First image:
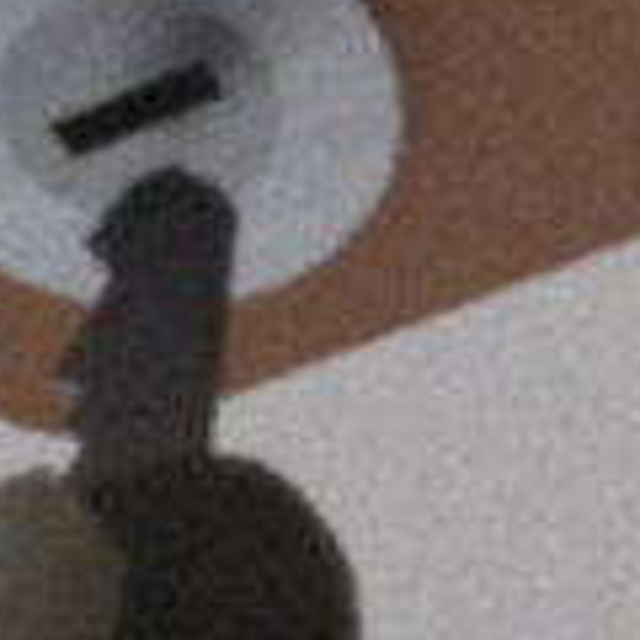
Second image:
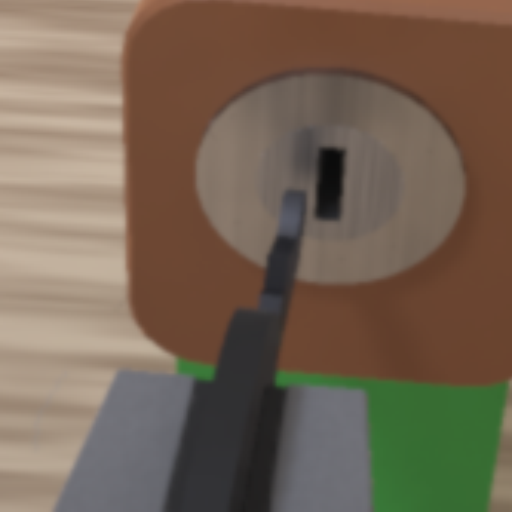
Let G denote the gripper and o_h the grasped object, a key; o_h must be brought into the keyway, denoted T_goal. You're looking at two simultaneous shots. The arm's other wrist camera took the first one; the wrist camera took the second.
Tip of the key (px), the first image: (162, 182)
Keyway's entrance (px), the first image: (137, 109)
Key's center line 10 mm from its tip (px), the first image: (135, 350)
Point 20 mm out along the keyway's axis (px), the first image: (64, 447)
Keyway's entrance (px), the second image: (329, 184)
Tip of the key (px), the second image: (297, 200)
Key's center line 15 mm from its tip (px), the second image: (266, 334)
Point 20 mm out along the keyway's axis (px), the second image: (304, 365)
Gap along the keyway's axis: 2.3 mm
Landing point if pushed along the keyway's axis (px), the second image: (300, 182)
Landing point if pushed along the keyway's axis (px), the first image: (168, 149)
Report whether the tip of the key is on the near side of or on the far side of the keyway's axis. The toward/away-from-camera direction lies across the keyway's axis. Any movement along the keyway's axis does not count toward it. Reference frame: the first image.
Far side
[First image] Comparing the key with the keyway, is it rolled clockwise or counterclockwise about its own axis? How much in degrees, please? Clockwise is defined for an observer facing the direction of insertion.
0°
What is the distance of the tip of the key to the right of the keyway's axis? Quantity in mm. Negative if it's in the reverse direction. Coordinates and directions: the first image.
1.9
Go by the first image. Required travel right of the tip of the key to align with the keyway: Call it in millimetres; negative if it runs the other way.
-1.9
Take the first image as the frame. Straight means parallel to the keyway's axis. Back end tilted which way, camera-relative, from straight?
Away from the camera.
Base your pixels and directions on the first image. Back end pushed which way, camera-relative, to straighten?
Toward the camera.
